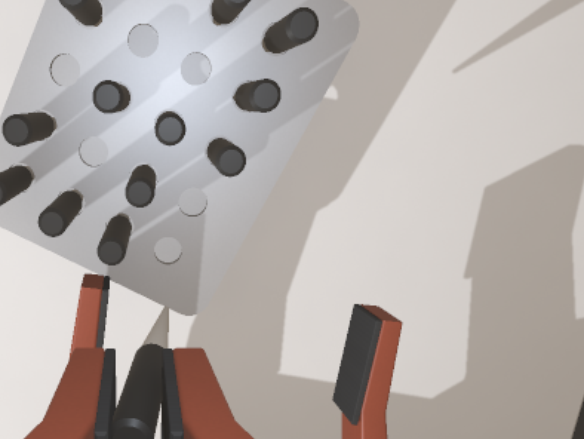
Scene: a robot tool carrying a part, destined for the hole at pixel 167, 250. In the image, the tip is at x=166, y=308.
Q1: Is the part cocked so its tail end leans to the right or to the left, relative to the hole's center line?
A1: Left
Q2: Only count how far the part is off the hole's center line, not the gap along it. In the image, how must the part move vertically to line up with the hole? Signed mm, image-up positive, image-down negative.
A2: +7 mm
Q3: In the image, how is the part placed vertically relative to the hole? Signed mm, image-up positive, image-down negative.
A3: -7 mm
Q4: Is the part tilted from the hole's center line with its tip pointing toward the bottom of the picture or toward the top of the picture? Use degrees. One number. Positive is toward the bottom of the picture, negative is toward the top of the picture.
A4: 0
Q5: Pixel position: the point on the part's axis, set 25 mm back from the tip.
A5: x=157, y=340
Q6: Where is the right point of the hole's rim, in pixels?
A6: x=181, y=251
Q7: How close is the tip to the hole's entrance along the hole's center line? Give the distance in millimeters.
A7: Can't tell exactly when looking along the axis: roughly 29 to 51 mm. A side view would settle it.
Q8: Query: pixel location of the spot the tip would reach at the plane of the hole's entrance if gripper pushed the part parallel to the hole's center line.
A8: x=165, y=272
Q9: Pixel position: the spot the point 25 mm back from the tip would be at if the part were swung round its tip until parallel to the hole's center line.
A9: x=166, y=340
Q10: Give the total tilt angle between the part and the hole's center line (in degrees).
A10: 5
